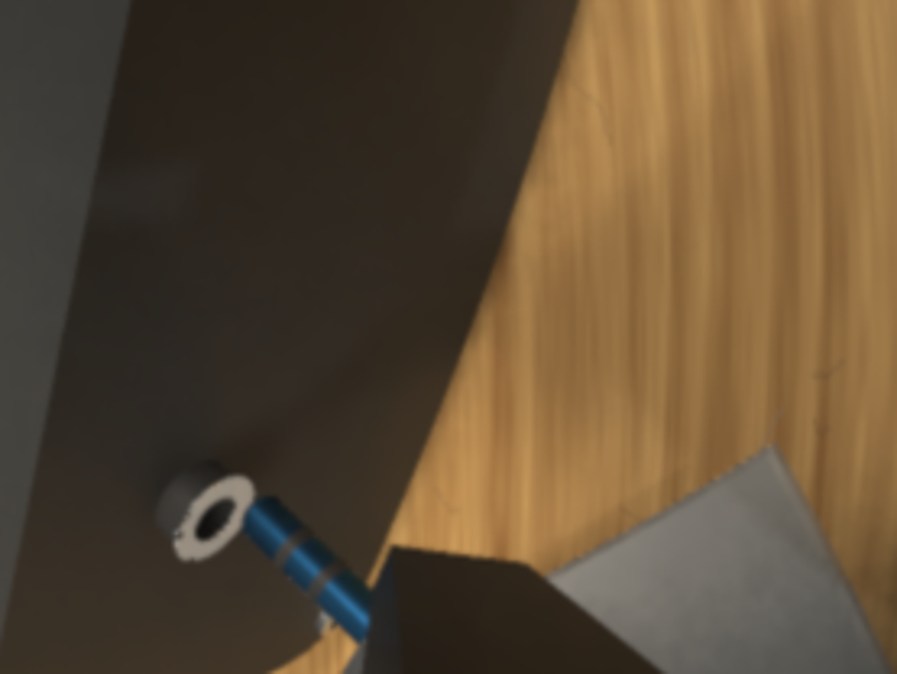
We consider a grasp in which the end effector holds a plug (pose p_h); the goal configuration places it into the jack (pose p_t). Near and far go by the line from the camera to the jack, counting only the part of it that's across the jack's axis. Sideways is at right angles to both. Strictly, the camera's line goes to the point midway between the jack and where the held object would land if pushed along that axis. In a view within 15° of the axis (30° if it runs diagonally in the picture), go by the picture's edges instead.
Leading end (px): (254, 509)
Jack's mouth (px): (215, 519)
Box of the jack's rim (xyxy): [193, 496, 235, 541]
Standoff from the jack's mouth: 2.7 mm
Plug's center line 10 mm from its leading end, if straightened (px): (352, 590)
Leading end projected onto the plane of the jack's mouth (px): (230, 489)
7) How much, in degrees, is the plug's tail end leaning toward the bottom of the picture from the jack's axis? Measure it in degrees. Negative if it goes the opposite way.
4
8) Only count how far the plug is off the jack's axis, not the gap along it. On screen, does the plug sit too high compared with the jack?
Yes
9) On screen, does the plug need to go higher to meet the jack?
No
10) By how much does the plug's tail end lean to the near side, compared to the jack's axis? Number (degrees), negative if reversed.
-3
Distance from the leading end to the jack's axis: 2.7 mm
